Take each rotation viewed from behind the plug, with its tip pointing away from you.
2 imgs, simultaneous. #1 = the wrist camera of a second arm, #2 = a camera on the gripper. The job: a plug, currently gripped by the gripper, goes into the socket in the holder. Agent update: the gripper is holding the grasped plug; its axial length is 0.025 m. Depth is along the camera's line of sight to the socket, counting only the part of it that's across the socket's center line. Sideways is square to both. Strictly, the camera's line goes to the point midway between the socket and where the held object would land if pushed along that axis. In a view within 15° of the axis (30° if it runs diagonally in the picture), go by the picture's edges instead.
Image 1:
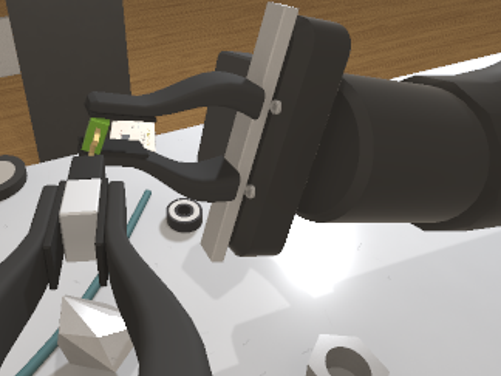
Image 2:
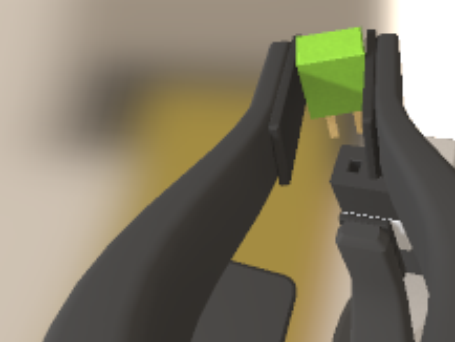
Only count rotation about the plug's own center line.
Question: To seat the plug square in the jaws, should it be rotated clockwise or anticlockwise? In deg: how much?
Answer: Clockwise, 7°
